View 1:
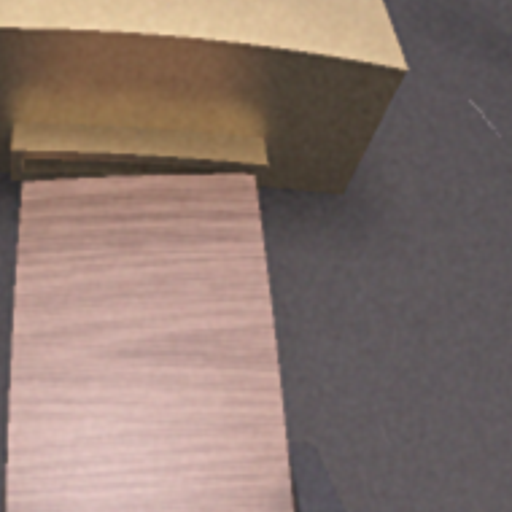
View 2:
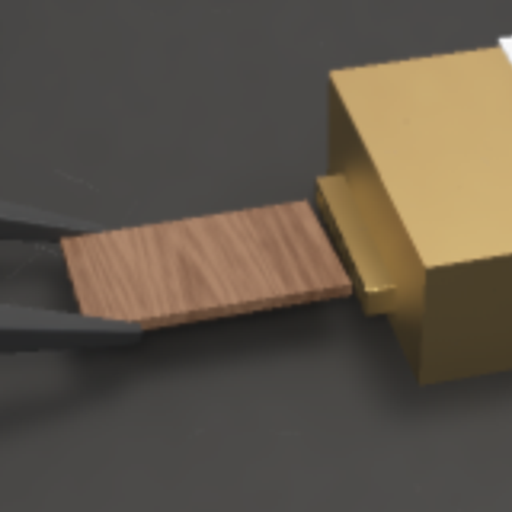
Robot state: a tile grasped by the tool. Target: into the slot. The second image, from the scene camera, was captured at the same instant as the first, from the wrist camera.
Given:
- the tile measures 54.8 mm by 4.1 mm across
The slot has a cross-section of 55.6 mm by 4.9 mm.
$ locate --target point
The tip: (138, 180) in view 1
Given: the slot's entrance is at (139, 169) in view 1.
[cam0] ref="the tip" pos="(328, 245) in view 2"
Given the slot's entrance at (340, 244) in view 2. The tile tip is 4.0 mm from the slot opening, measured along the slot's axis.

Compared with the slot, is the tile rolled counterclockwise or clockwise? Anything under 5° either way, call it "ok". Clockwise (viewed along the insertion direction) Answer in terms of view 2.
counterclockwise

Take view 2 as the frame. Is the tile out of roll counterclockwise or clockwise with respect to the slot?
counterclockwise

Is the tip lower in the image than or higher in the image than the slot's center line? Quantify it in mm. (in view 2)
higher, 0.3 mm
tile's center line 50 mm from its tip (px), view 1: (144, 362)
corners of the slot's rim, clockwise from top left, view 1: (23, 158), (253, 171), (249, 184), (23, 172)
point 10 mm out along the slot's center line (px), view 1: (140, 200)
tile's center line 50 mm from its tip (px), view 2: (181, 269)
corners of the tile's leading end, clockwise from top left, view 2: (307, 200), (351, 283), (351, 294), (307, 210)
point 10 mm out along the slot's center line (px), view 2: (311, 249)
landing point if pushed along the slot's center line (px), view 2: (340, 243)
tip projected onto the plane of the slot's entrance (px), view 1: (138, 168)
